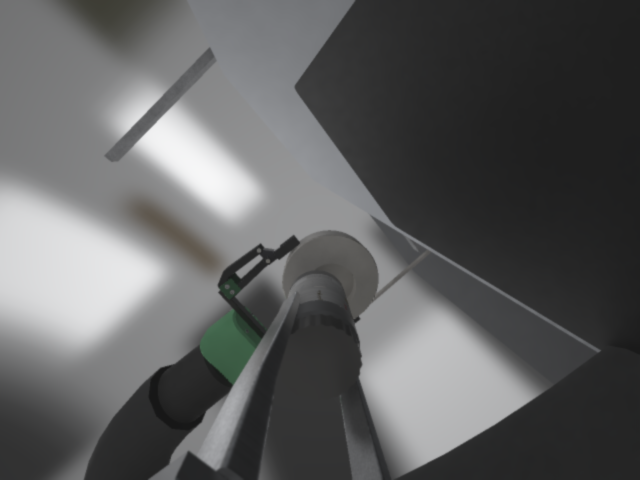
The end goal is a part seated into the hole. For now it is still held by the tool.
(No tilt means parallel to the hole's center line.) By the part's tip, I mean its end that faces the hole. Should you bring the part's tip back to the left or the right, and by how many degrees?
The left, 2°
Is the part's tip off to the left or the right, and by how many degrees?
The right, 2°
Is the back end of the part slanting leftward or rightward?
It slants leftward.
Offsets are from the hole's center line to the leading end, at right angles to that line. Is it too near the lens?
Yes
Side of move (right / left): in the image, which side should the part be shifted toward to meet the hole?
Right
